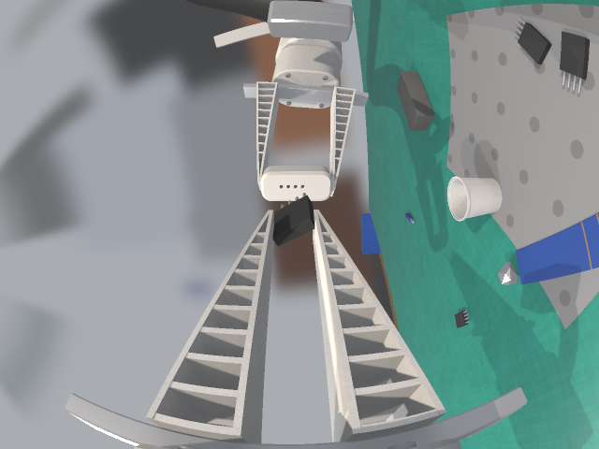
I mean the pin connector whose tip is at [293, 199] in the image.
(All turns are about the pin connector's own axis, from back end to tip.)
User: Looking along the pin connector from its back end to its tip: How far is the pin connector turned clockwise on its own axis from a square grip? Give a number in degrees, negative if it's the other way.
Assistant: -29.7
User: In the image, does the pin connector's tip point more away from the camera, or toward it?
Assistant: Away
